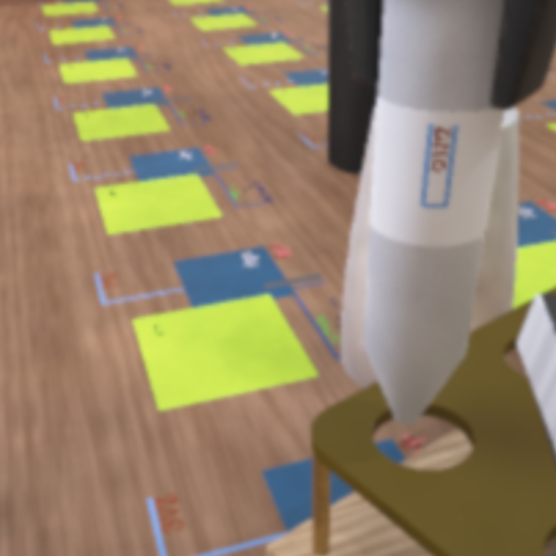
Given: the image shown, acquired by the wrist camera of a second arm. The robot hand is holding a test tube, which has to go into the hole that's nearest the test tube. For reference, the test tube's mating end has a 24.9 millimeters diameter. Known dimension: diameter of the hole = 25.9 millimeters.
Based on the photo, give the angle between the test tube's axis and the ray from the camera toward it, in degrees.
52°

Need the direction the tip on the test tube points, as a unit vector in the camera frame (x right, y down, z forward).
[0.00, 0.83, 0.56]

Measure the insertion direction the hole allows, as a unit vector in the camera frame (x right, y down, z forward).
[0.02, 0.81, 0.59]

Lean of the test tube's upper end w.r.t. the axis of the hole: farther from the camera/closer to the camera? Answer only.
Farther

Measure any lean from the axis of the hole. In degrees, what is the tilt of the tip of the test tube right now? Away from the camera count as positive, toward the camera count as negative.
-2°

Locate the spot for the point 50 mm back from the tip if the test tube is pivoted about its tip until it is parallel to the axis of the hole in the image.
(422, 240)

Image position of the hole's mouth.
(423, 434)

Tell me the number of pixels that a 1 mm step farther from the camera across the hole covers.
2.6

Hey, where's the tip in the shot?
(406, 416)

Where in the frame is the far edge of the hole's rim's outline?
(425, 403)

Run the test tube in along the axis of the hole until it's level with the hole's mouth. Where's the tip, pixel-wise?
(405, 426)

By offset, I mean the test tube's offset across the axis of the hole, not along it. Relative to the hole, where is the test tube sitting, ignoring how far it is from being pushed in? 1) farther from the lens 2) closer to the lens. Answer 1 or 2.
1

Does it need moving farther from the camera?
No.

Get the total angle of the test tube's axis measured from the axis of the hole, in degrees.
2°
